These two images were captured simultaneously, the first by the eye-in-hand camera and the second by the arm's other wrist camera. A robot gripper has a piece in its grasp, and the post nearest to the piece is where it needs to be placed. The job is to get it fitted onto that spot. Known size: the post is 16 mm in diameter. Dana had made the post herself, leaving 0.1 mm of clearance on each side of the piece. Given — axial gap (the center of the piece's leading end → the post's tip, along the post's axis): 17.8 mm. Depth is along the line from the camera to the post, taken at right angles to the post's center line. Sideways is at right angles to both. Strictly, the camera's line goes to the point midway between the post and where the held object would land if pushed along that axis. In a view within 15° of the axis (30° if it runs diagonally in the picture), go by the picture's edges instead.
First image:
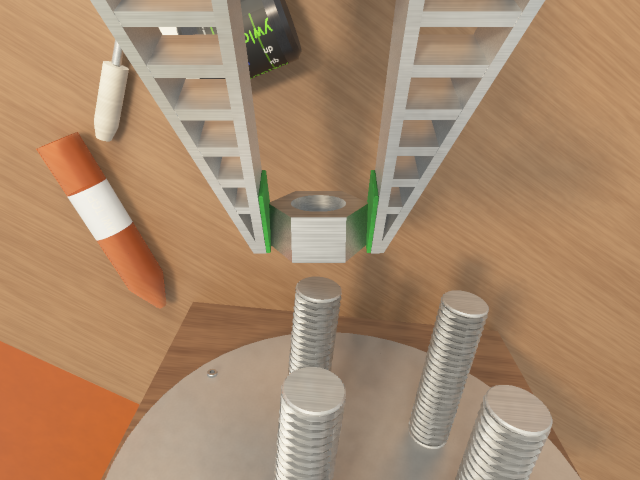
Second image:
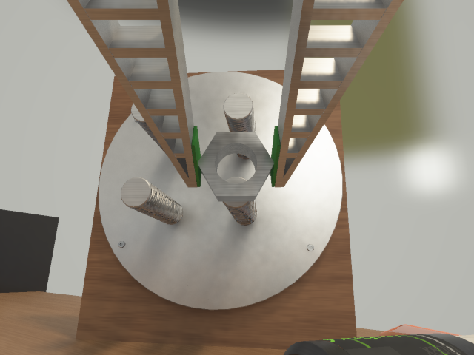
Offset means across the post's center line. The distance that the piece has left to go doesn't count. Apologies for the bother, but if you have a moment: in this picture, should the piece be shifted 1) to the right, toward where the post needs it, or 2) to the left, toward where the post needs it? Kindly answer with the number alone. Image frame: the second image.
2
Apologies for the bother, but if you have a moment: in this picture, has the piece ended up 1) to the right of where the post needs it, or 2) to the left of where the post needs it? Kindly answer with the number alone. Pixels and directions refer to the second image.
1
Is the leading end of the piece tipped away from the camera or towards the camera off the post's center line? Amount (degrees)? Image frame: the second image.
Away, 5°
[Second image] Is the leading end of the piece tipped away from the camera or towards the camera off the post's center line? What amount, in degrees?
Away, 5°
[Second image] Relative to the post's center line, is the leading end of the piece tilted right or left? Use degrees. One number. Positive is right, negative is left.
-4
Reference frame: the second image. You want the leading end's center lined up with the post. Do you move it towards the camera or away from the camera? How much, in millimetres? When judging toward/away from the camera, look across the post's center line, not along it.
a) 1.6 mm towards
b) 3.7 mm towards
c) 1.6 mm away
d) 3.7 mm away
b
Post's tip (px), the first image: (319, 287)
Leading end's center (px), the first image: (318, 245)
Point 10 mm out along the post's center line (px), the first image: (322, 261)
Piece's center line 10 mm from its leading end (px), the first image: (318, 214)
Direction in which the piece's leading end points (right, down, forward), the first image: [0.00, 0.93, 0.38]
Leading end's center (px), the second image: (235, 171)
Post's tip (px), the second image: (235, 192)
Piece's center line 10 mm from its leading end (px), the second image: (235, 165)
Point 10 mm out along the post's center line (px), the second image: (233, 186)
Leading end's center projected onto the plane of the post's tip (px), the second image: (239, 182)
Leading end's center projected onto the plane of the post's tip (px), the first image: (313, 294)
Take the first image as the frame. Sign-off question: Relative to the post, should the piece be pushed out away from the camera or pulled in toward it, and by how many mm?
Out away from the camera, 4.7 mm
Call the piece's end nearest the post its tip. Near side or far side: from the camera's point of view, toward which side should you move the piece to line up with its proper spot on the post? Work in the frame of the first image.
Far side
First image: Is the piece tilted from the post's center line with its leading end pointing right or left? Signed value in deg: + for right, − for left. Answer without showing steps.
6
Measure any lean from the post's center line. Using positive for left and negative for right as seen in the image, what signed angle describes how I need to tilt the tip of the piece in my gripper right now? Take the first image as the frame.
6°
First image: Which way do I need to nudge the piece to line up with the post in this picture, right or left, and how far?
Right, 1.6 mm
